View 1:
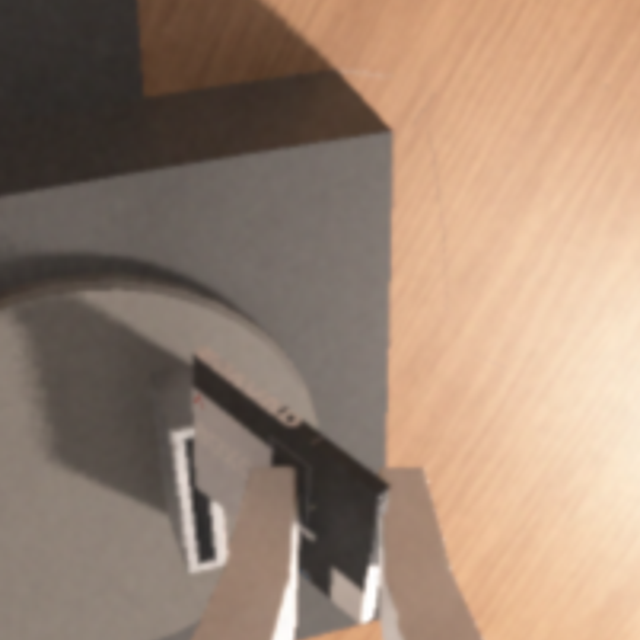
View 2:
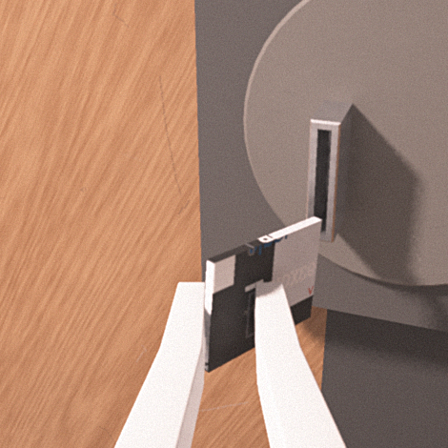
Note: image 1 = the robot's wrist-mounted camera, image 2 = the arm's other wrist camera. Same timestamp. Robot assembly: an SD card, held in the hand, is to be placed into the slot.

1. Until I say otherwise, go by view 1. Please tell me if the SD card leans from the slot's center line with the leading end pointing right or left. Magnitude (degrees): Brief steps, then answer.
Leading end at (198, 417)
30 mm back along its center line: (363, 549)
If it were straight, that would be at (263, 577)
The difference has a component of 105.8 px right
At about 8.68 px/mm, that's 105.8 / 8.68 = 12.2 mm
Its tail end leans asin(12.2 / 30) = 24° that way, so its leading end points left
Answer: Left, 24°
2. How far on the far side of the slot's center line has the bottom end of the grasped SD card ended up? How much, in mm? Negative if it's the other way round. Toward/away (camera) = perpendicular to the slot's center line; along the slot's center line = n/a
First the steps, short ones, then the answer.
View 1: leading end at (198, 417), slot at (200, 502)
View 2: leading end at (312, 267), slot at (321, 183)
Let g be the gap along the axis, d the offset away from view 1's camera, and s the offset to the right in view 1
s ≈ 3.9 mm
In view 1 it looks -10.4 mm out along the axis: 0.69 g + 0.72 d - 0.01 s = -10.4
In view 2 it looks 17.3 mm out along the axis: 0.46 g - 0.74 d + 0.5 s = 17.3
Solving: g = 4.0 mm, d = -18.2 mm
Answer: -18.2
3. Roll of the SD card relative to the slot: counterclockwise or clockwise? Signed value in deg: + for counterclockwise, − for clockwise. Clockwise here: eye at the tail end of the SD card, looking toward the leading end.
-1
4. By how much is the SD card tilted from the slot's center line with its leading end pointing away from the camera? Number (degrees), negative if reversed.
-11
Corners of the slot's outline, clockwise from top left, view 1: (183, 438), (204, 433), (217, 560), (197, 565)
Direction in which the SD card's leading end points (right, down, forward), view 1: [-0.71, -0.46, 0.54]
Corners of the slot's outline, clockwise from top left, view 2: (317, 128), (331, 130), (325, 235), (312, 233)
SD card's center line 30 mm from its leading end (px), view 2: (214, 314)
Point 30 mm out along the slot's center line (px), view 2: (284, 252)
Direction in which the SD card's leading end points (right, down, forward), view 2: [0.71, -0.21, 0.68]
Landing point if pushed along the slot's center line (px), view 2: (316, 258)
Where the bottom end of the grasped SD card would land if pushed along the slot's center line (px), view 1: (191, 399)
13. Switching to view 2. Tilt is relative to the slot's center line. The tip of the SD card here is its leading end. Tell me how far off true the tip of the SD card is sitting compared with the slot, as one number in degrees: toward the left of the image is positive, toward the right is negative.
-26°
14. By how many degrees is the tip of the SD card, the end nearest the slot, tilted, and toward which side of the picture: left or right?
26° to the right
